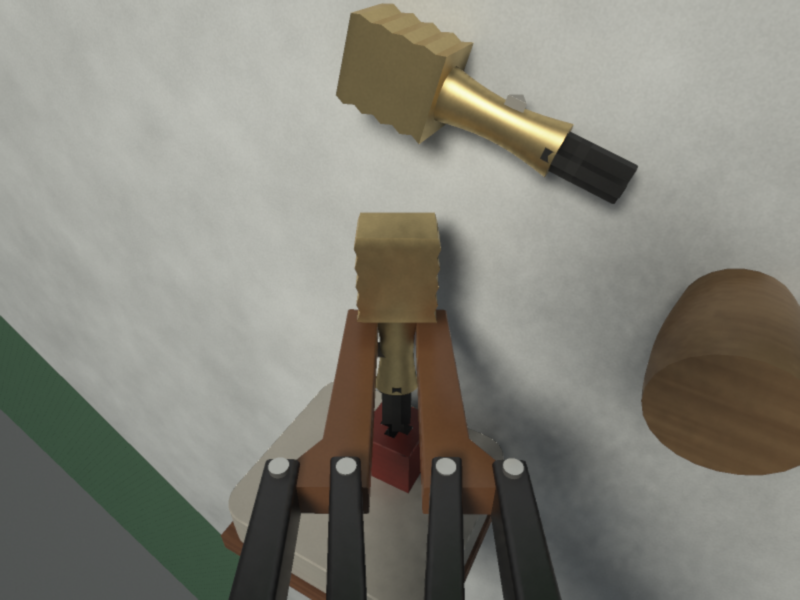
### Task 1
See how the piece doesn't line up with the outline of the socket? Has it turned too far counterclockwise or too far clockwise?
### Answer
counterclockwise

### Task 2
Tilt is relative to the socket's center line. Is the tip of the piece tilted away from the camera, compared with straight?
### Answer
No
